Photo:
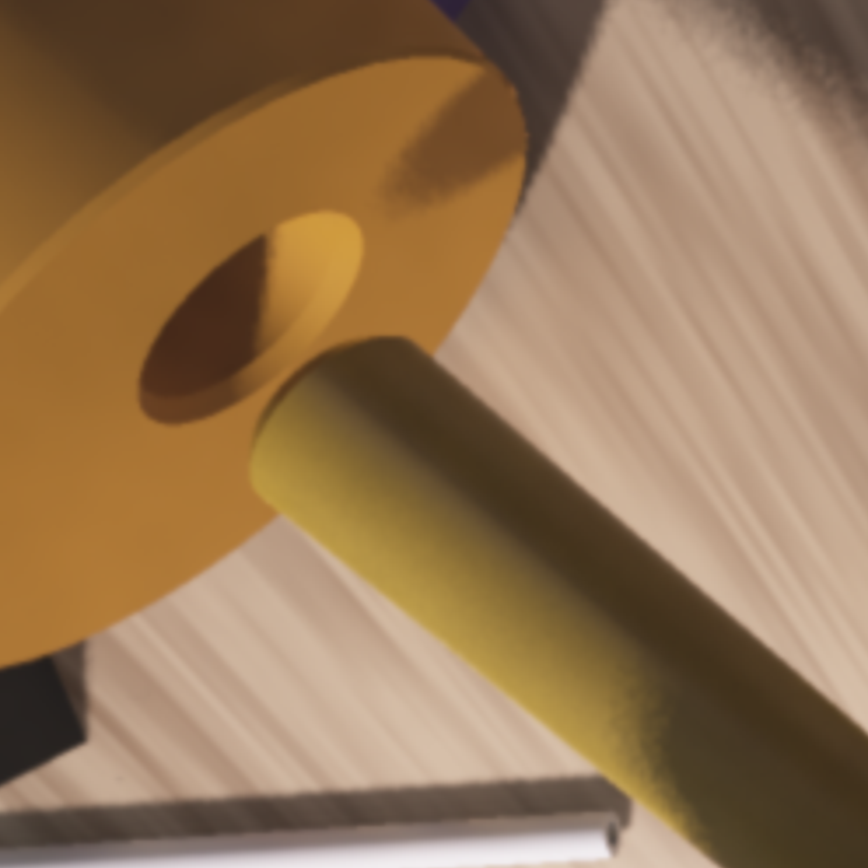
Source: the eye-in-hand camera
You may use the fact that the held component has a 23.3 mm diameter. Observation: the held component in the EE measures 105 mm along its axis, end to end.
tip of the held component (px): x=327, y=408
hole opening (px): x=257, y=321
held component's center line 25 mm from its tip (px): x=516, y=566
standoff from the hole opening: 12 mm
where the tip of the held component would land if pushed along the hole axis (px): x=224, y=322

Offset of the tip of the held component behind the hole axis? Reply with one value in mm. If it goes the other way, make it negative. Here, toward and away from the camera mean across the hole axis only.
-5

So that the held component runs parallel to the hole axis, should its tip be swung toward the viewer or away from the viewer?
toward
